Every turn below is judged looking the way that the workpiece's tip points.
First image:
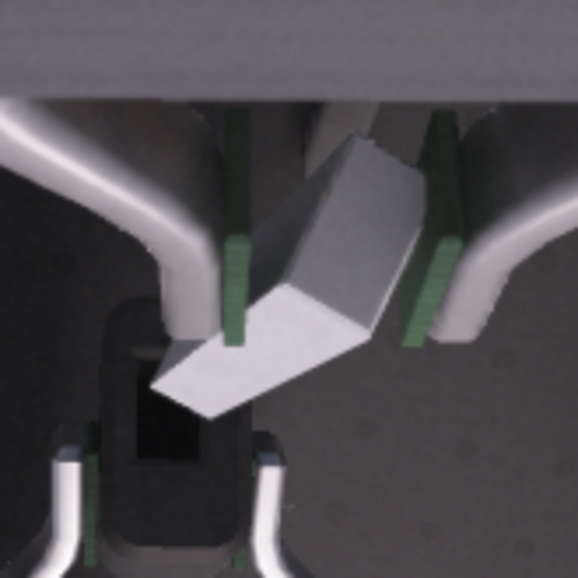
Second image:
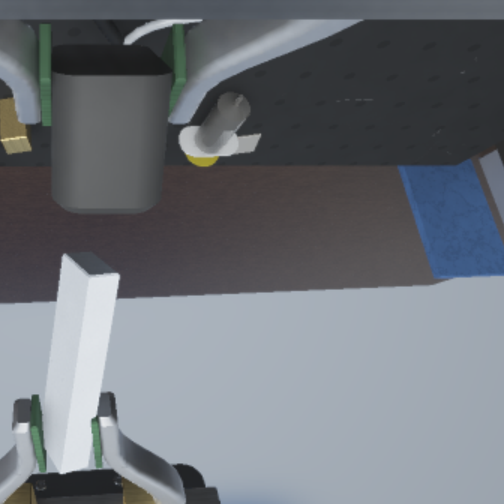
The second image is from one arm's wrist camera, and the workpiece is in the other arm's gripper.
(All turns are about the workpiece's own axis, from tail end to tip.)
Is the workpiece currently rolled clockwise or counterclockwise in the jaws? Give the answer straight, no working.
clockwise

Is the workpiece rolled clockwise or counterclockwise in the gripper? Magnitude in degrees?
clockwise, 27°
